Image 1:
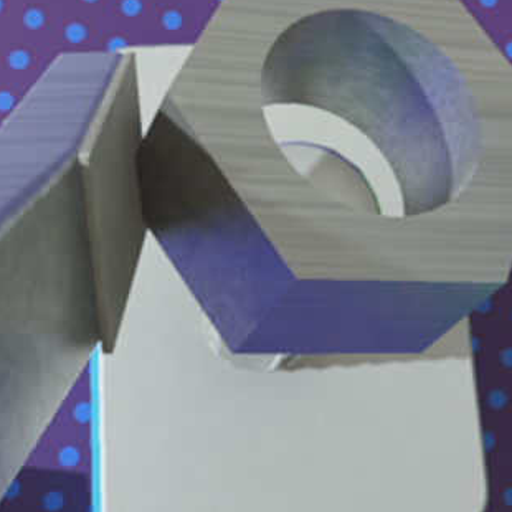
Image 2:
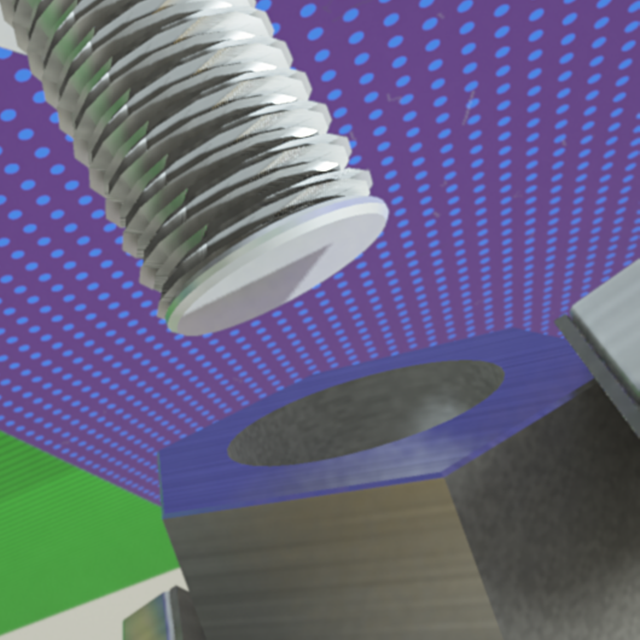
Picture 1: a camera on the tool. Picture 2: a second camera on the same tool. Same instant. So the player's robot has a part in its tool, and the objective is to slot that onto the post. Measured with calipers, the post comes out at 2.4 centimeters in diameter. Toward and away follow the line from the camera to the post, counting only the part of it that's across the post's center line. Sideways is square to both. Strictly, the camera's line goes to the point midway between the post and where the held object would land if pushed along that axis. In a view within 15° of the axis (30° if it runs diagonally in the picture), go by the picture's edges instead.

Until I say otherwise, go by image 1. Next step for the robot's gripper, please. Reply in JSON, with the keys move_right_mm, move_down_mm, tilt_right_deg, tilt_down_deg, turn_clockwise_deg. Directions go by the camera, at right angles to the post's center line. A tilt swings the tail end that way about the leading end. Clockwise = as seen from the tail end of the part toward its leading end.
{"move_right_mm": -0.1, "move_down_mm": 0.9, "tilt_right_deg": -15, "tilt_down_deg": 14, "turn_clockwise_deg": 0}
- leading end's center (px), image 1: (306, 195)
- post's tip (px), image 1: (295, 227)
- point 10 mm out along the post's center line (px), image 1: (302, 210)
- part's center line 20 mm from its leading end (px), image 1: (372, 109)
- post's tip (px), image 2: (280, 278)
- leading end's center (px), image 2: (358, 409)
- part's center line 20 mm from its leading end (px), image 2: (434, 616)
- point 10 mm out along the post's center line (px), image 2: (334, 372)
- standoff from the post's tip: 14 mm
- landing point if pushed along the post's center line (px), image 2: (283, 279)
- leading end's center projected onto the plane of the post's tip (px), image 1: (296, 220)
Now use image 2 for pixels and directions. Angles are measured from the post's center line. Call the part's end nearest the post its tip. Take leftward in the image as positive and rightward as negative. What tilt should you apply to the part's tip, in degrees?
10°
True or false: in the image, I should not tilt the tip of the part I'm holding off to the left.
False
